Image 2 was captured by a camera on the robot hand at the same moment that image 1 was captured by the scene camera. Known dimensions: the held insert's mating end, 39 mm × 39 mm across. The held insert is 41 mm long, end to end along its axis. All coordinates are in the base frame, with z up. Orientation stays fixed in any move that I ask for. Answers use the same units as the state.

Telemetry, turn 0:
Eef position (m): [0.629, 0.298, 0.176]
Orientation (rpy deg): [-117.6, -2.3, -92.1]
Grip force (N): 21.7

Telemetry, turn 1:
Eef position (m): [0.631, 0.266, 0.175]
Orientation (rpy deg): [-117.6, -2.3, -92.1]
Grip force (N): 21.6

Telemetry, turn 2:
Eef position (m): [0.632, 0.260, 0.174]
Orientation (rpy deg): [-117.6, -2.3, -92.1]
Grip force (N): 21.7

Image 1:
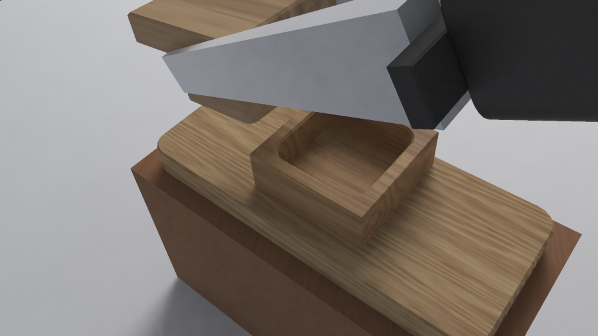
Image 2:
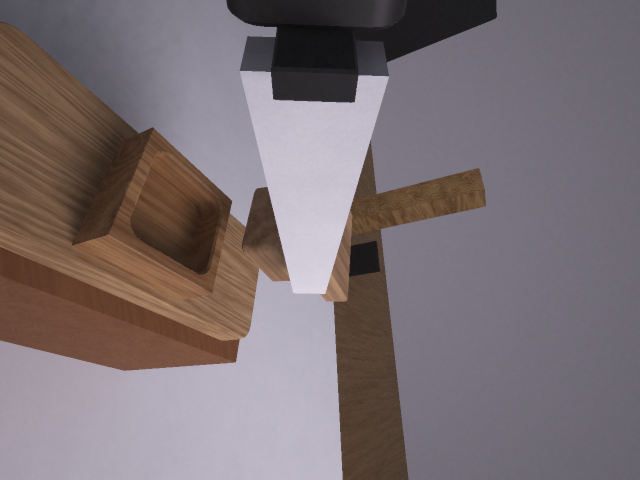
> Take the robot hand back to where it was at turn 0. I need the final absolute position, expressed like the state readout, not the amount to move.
[0.629, 0.298, 0.176]
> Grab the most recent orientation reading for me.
[-117.6, -2.3, -92.1]
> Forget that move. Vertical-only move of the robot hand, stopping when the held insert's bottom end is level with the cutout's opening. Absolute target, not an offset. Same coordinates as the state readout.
[0.632, 0.260, 0.160]
